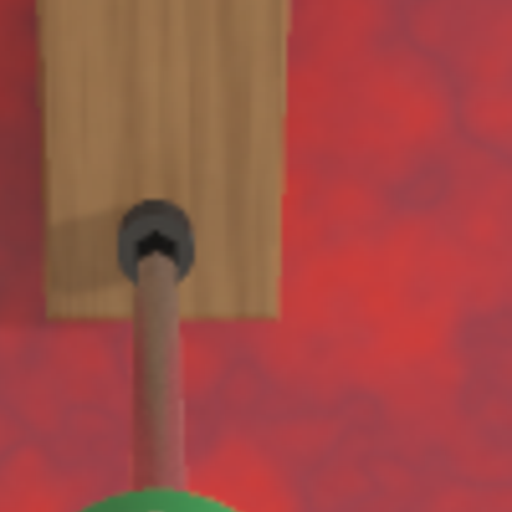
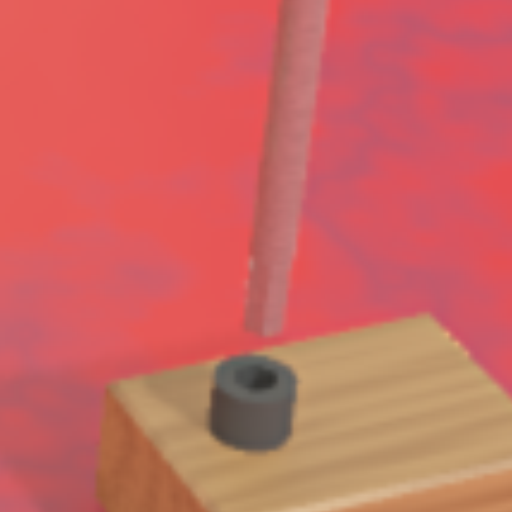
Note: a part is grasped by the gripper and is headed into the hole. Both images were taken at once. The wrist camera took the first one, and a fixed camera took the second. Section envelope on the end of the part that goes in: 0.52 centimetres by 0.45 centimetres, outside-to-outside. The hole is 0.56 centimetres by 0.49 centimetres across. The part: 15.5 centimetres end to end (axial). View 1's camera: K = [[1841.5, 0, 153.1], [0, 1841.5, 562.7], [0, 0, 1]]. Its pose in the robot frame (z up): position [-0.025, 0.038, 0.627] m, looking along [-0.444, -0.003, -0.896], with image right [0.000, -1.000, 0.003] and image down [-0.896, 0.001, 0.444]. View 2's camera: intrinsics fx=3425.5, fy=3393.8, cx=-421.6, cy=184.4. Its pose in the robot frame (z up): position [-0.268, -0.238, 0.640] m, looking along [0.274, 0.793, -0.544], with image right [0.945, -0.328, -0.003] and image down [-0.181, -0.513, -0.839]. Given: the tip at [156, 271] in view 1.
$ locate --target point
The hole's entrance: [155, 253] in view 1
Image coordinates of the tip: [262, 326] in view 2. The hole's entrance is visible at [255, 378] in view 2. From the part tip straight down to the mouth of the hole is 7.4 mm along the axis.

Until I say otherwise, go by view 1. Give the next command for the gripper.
It's lined up and straight, so push it straight in.
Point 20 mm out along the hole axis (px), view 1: [156, 304]
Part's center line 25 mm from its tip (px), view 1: [156, 342]
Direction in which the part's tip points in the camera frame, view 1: [0.00, -0.45, 0.90]
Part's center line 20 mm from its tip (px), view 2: [281, 179]
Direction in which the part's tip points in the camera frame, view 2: [0.01, 0.84, 0.54]
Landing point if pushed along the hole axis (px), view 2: [255, 378]
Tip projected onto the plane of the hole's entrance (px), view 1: [156, 253]
